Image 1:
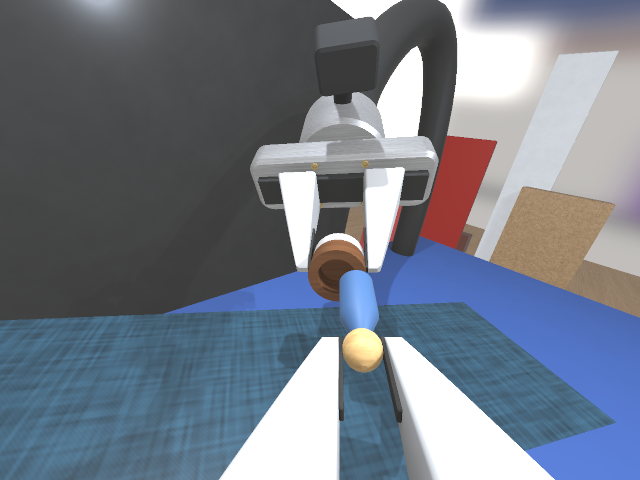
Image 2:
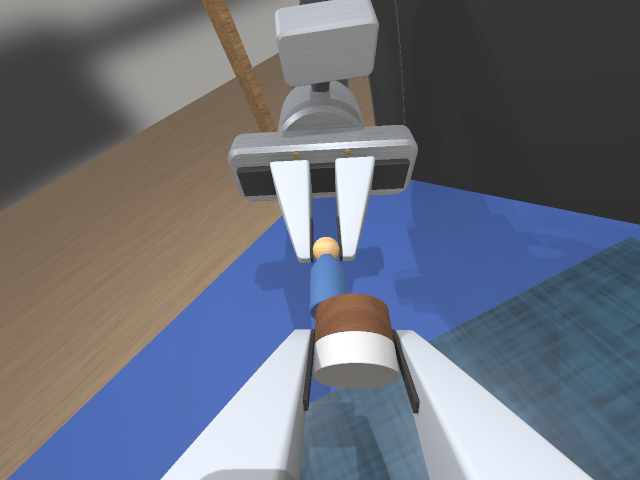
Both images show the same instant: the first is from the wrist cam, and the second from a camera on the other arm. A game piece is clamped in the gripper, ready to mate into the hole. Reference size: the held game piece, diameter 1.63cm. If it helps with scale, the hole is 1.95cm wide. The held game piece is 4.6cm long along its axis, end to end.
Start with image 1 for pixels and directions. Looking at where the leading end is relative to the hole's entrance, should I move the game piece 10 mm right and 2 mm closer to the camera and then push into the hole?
Not yet. That move goes the wrong way. Tilt the game piece's back end 3° left and 6° closer to the camera, pivoting on its leading end. Shift the game piece 10 mm left and 2 mm closer to the camera. Then guide it straight in.

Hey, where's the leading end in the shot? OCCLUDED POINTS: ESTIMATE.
(355, 283)

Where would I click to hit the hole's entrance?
(336, 276)

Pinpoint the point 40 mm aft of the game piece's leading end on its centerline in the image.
(362, 352)

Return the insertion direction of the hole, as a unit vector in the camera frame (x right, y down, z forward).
[0.11, -0.36, 0.92]

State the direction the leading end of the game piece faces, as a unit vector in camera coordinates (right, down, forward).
[0.06, -0.47, 0.88]

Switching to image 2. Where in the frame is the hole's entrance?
(351, 312)

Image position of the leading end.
(328, 312)

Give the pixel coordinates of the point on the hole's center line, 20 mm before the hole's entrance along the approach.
(349, 272)

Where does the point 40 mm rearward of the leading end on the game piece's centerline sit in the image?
(326, 248)

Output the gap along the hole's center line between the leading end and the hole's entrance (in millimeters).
2 mm

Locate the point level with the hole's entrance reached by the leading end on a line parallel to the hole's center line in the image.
(328, 315)

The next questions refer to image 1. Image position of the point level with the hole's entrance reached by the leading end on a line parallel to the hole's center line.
(355, 281)

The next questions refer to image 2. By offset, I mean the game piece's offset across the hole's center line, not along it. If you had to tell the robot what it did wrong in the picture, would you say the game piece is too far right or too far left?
I'd say it's too far left.

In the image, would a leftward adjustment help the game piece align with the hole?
No
